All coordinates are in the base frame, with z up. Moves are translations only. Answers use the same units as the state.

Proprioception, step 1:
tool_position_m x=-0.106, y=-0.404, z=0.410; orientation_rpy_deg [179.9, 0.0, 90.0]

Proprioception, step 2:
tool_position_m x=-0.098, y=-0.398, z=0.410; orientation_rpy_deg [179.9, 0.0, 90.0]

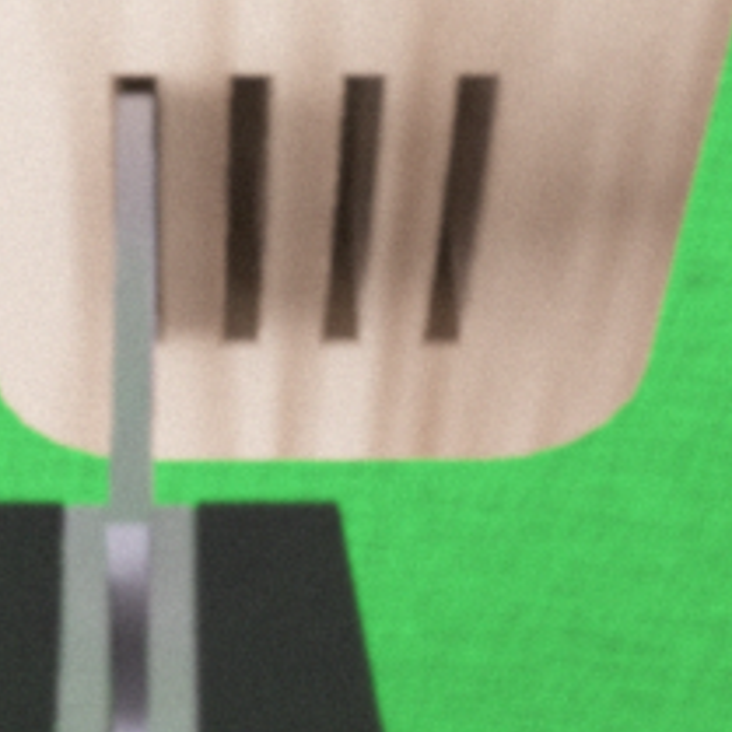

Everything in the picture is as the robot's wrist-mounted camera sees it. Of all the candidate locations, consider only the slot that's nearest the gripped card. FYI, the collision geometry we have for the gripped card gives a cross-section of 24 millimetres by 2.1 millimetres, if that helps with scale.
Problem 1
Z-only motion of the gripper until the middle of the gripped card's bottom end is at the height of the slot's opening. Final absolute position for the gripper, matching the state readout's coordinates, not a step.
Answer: x=-0.098, y=-0.398, z=0.409
